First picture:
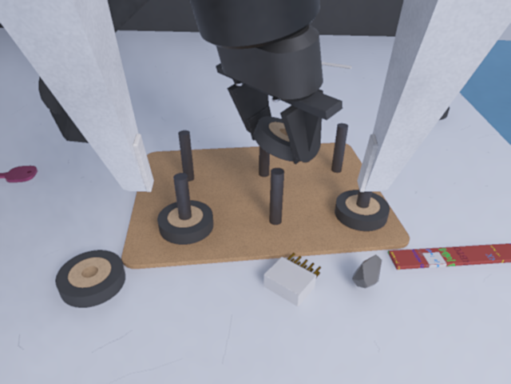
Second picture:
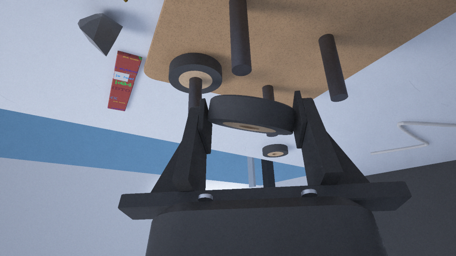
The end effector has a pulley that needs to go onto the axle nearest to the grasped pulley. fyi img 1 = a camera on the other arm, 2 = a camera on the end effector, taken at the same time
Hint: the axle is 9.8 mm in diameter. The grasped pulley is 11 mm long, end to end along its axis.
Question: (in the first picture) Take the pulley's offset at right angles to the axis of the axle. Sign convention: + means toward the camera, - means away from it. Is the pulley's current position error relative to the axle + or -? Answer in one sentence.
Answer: The error is -.
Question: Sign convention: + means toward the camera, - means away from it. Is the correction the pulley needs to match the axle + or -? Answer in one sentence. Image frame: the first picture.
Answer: The correction is +.
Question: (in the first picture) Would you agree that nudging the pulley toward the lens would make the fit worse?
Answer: No
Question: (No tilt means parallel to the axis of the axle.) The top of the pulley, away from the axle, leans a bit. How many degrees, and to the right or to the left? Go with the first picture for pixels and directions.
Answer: 20.5° to the right
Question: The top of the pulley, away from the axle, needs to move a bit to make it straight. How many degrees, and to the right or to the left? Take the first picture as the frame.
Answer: 20.5° to the left
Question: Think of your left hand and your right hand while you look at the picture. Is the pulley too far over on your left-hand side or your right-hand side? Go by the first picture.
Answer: It's too far over on the right-hand side.
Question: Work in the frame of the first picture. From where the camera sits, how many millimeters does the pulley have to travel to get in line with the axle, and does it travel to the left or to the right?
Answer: 1.1 mm, to the left
